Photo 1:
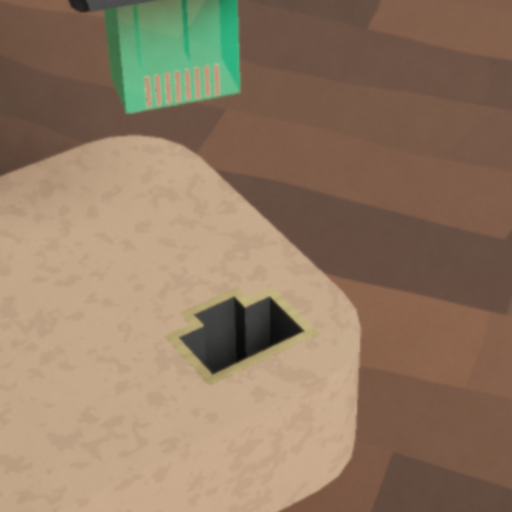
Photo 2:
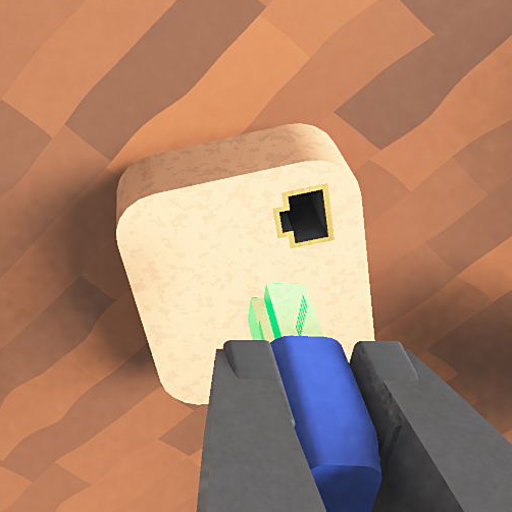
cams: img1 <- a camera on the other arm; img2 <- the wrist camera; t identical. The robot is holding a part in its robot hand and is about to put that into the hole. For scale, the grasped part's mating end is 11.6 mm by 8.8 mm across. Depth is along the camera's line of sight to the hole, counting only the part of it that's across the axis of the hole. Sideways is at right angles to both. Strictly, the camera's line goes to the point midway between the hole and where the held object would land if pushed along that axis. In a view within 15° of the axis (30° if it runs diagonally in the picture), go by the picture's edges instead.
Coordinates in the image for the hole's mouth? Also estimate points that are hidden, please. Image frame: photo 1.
[241, 334]
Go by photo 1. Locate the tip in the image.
[175, 86]
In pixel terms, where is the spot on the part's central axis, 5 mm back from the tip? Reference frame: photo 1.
[172, 43]
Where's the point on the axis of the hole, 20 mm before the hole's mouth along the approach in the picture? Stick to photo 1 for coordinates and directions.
[237, 188]
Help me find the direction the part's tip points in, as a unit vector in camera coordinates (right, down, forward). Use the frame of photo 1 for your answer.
[-0.01, 0.69, 0.72]
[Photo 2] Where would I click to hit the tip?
[279, 308]
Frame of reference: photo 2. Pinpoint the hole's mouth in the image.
[308, 216]
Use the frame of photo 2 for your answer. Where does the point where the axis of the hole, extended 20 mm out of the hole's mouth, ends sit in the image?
[334, 275]
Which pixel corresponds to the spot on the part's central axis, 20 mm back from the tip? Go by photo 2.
[305, 393]
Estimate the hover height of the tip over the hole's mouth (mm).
25.8
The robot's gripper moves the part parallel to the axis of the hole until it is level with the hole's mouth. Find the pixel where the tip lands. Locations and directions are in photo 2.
[255, 228]
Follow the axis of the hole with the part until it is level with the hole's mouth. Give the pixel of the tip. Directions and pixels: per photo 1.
[187, 280]
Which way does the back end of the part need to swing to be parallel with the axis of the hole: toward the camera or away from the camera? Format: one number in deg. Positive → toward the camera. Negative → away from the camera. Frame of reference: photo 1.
0.0
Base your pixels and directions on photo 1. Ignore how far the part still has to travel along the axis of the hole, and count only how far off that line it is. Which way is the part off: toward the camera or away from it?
Away from the camera, 9.3 mm.
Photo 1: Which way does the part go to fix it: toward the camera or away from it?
Toward the camera, 9.3 mm.
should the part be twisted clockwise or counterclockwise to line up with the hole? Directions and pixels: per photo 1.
counterclockwise
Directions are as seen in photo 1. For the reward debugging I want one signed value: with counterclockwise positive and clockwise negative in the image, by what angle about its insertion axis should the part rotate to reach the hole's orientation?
16.1°
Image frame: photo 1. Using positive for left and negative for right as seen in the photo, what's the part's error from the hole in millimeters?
+5.7 mm
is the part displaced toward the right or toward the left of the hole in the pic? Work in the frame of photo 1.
toward the left
